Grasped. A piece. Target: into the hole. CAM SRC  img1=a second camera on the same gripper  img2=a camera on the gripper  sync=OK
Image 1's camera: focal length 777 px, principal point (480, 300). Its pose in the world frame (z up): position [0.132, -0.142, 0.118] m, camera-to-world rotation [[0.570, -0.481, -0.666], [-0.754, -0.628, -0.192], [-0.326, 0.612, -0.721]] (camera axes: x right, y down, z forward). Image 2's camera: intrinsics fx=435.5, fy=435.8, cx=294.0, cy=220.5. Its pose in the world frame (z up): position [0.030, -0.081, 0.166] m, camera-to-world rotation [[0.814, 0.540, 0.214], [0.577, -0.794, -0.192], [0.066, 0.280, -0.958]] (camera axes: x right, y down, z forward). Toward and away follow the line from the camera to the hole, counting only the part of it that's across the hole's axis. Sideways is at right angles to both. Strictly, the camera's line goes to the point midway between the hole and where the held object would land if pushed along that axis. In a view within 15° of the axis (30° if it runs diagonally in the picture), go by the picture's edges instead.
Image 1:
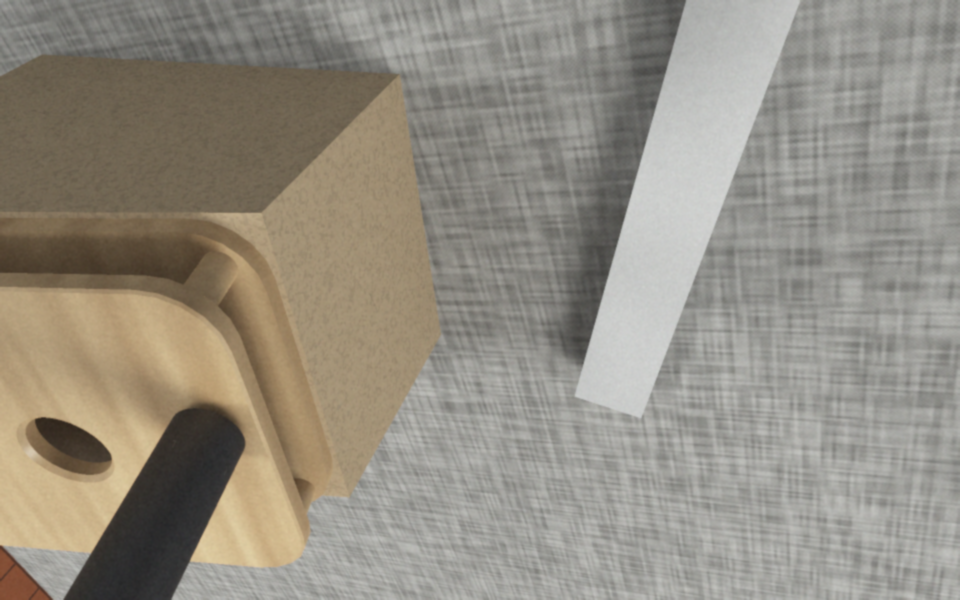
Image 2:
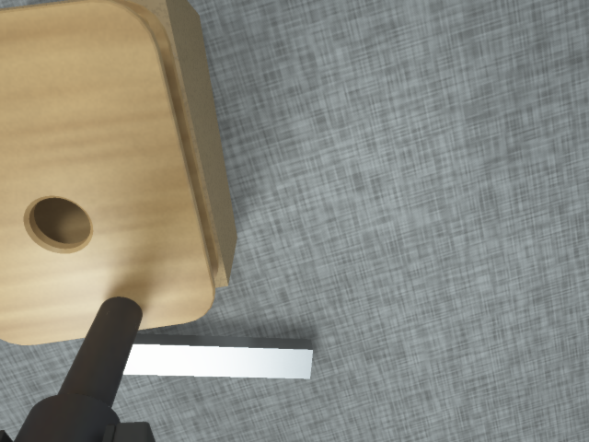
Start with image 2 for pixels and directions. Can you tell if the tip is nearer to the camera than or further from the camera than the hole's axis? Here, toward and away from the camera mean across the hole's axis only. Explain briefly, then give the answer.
Image 2: tip at (121, 313), hole at (58, 225)
Image 1: tip at (208, 434), hole at (65, 451)
Let g be the gap along the axis, d the offset away from image 2's camera, and s the offset to the right in image 2
s ≈ 22.2 mm
In image 2 it looks 9.5 mm out along the axis: 0.58 g + 0.81 d - 0.14 s = 9.5
In image 1 it looks -10.2 mm out along the axis: 0.87 g - 0.02 d - 0.49 s = -10.2
Solving: g = 1.1 mm, d = 14.8 mm
=> further
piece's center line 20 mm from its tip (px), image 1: (138, 563)
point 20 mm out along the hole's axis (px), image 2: (16, 275)
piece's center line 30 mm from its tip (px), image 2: (79, 413)
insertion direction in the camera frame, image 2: [-0.09, -0.45, 0.89]
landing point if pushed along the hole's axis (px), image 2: (122, 310)
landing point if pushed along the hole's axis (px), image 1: (211, 428)
